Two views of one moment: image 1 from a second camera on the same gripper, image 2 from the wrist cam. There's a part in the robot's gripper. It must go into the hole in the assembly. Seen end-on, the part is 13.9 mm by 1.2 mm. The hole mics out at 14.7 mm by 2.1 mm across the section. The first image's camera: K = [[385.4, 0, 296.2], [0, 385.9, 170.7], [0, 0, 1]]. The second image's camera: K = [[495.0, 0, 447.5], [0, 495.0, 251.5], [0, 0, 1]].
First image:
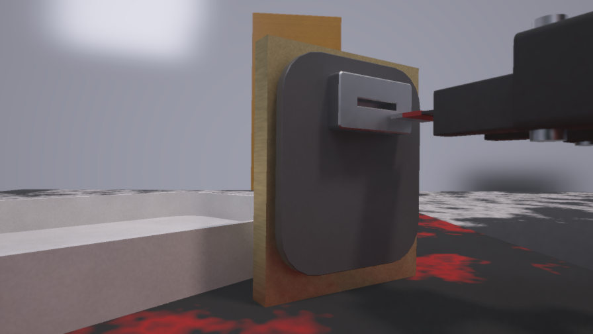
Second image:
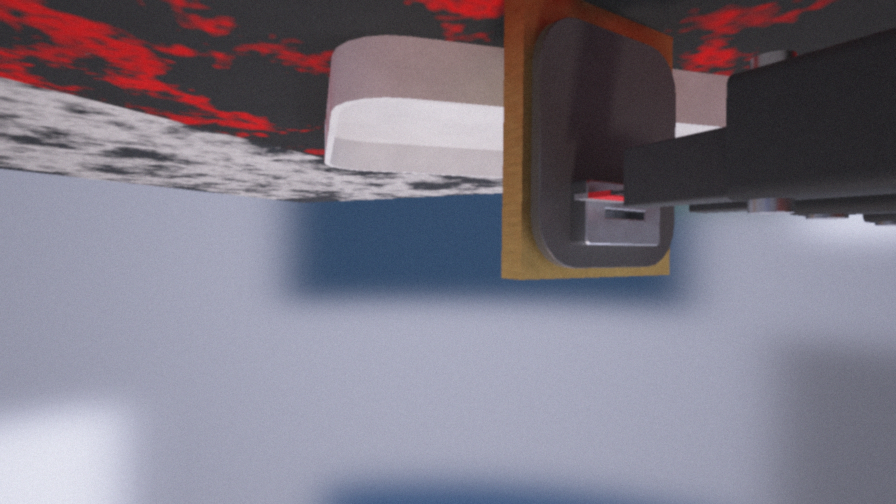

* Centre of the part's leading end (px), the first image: (407, 118)
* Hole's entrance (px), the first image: (378, 104)
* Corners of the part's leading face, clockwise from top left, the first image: (390, 114), (422, 118), (422, 122), (390, 118)
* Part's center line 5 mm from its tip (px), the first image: (421, 116)
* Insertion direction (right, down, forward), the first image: [-0.54, -0.01, 0.84]
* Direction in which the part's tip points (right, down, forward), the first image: [-0.58, -0.01, 0.82]
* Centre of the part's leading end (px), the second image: (596, 198)
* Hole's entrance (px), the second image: (626, 214)
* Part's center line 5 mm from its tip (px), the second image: (614, 197)
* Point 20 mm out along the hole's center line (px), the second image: (708, 209)
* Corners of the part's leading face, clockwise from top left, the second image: (574, 194), (617, 198), (617, 203), (574, 199)
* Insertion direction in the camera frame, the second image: [-0.54, -0.01, 0.84]
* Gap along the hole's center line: 0.000 m
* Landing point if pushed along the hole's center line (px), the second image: (595, 199)
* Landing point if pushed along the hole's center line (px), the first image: (405, 118)
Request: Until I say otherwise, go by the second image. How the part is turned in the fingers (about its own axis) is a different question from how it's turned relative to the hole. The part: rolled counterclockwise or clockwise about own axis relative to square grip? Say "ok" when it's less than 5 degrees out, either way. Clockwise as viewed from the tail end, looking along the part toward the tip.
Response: ok
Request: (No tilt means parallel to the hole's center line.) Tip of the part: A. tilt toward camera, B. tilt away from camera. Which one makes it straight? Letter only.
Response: A
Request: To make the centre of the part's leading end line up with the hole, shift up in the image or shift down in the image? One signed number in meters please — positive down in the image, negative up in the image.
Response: 0.004
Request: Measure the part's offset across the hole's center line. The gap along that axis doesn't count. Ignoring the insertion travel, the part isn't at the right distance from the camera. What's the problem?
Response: It's too close to the camera.
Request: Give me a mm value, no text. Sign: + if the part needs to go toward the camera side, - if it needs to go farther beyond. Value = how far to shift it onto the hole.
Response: -11
